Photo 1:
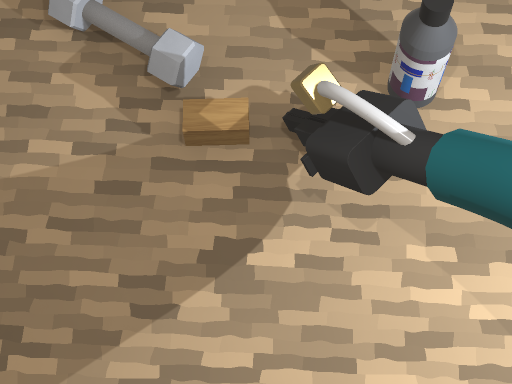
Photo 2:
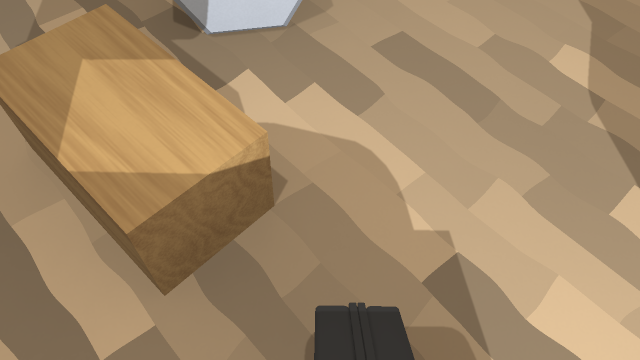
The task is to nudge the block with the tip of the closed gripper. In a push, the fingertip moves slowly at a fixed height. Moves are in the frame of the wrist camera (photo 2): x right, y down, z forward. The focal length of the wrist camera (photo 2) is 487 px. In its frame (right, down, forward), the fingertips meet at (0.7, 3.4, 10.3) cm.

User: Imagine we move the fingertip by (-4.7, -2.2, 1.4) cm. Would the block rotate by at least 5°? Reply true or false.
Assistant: true

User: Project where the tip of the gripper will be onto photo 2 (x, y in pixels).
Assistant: (155, 229)

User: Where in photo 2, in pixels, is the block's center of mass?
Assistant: (133, 141)
